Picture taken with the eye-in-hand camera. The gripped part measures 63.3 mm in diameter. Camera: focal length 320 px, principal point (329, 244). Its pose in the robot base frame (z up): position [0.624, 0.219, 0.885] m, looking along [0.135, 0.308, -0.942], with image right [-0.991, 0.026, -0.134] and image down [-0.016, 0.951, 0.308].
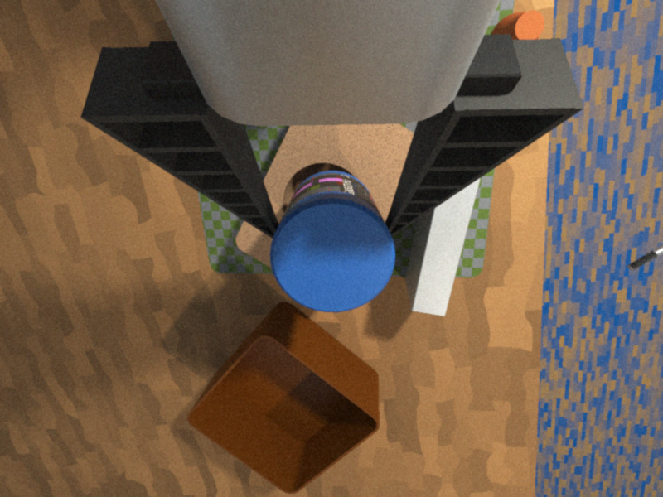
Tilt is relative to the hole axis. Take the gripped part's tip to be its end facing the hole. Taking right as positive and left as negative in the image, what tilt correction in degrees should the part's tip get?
7°

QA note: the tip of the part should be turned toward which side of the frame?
Right

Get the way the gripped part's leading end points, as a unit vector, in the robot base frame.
[0.13, -0.07, -0.99]

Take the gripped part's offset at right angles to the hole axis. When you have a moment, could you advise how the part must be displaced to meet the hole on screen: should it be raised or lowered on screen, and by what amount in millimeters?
Raised, 2.5 mm

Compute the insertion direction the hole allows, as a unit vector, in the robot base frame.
[0.00, 0.00, -1.00]

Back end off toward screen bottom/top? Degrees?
Toward screen bottom, 4°

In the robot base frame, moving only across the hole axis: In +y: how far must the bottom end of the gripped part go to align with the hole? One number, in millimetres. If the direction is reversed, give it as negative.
-2.7

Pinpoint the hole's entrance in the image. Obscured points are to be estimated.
(323, 206)

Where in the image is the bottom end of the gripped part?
(331, 213)

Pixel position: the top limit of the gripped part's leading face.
(332, 173)

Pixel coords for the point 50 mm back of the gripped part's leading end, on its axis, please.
(332, 236)

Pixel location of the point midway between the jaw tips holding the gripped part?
(332, 236)

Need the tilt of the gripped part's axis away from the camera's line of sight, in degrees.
16 degrees

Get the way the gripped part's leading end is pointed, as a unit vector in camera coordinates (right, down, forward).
[0.00, -0.37, 0.93]

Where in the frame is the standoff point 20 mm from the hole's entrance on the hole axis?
(319, 211)

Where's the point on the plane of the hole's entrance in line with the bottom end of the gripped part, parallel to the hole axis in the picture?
(334, 209)
